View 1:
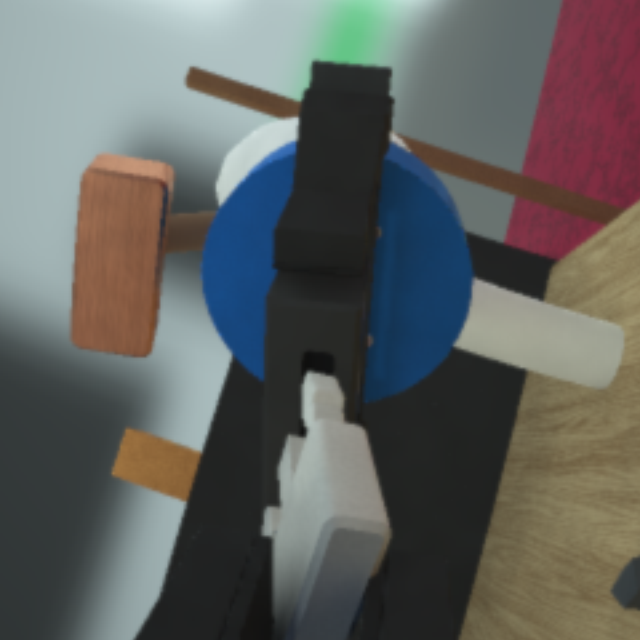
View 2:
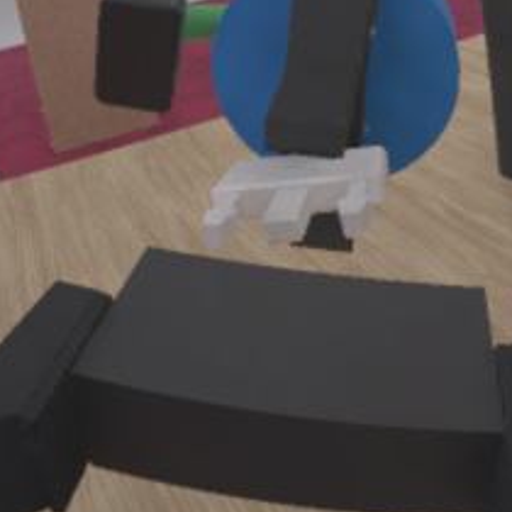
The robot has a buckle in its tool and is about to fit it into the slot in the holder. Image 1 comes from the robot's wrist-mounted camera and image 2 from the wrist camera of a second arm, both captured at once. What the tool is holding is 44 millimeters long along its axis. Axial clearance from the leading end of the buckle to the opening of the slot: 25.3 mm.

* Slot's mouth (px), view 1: (315, 431)
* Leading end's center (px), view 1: (298, 453)
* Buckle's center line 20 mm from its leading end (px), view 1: (305, 526)
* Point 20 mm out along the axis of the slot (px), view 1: (304, 486)
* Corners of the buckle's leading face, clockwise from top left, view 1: (307, 371), (337, 378), (290, 525), (262, 520)
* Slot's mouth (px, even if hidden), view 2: (320, 322)
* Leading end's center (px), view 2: (281, 231)
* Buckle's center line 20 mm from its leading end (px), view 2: (296, 198)
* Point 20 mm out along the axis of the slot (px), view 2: (333, 256)
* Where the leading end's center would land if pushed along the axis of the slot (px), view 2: (255, 309)
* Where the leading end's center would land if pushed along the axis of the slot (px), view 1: (313, 384)
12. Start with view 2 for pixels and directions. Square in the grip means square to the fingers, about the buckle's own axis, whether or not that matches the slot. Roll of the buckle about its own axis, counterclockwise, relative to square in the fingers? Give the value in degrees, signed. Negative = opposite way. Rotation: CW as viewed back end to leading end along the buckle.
-13
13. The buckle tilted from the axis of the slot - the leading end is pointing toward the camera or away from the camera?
Toward
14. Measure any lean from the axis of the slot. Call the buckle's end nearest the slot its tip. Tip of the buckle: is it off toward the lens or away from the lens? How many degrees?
Toward the lens, 10°
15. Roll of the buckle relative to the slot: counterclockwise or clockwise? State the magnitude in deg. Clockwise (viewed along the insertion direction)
13° clockwise
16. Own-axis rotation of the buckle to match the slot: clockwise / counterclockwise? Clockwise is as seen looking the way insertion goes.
Counterclockwise
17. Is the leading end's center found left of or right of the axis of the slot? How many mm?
10.6 mm left
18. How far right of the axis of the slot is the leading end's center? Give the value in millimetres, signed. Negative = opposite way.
-10.6
